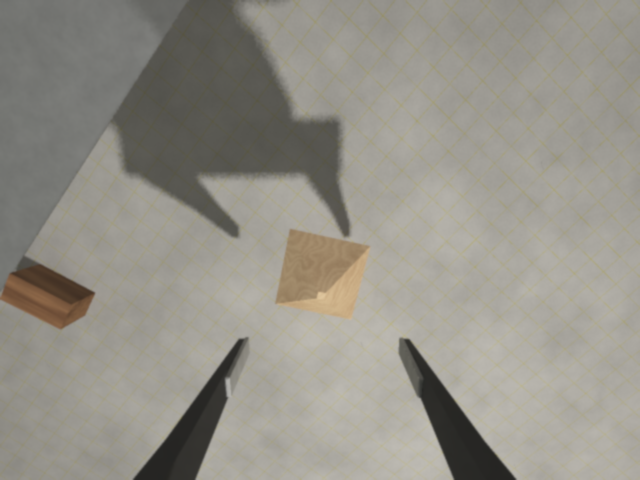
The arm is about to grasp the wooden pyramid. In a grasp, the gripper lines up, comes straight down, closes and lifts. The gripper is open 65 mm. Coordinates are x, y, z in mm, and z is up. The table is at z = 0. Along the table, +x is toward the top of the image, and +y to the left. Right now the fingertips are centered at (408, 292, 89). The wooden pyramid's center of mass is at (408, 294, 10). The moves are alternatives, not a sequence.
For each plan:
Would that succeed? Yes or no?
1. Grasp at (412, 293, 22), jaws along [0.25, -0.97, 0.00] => No
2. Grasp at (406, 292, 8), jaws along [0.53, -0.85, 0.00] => No
